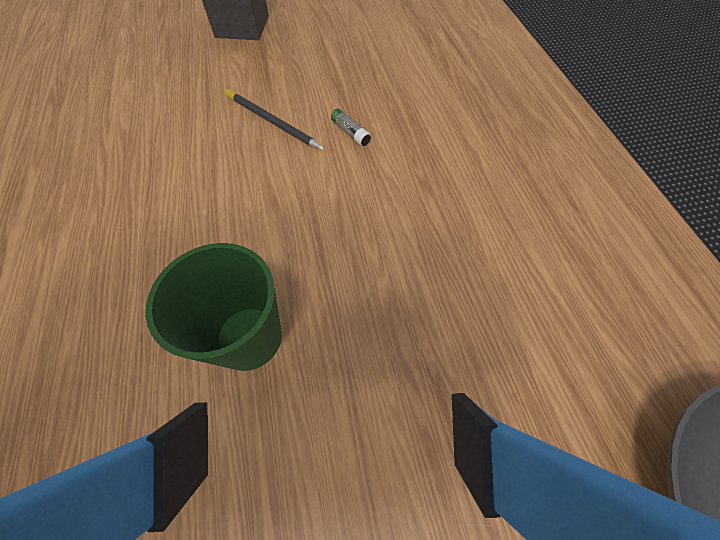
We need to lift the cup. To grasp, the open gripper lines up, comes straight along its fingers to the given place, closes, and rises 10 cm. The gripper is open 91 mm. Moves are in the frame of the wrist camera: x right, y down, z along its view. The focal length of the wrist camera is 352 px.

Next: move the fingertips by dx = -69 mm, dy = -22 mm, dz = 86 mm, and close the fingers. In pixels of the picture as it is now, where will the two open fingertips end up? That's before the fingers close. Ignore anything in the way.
(156, 335) and (305, 330)

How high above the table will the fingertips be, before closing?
50 mm

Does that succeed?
Yes.
